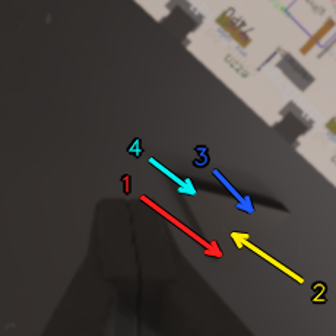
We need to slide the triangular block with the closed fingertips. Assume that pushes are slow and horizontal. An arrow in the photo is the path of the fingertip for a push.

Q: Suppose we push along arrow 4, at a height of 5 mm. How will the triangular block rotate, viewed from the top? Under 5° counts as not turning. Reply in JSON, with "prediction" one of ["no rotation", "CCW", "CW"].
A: {"prediction": "no rotation"}

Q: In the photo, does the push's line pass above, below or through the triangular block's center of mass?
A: Through it

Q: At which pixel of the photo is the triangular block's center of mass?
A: (228, 220)

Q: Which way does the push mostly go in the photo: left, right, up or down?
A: right

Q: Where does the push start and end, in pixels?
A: From (151, 160) to (193, 192)
